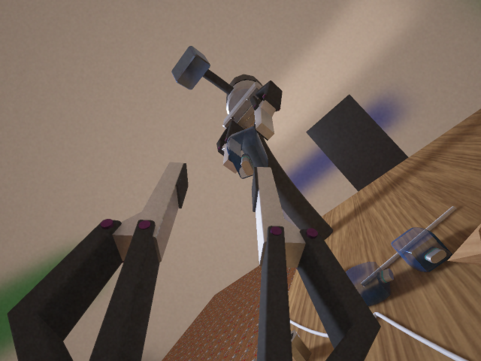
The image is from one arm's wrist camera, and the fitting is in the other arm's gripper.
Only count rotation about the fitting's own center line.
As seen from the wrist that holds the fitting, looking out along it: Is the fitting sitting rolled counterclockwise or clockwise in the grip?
counterclockwise
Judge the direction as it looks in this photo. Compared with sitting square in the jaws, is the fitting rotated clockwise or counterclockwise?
clockwise
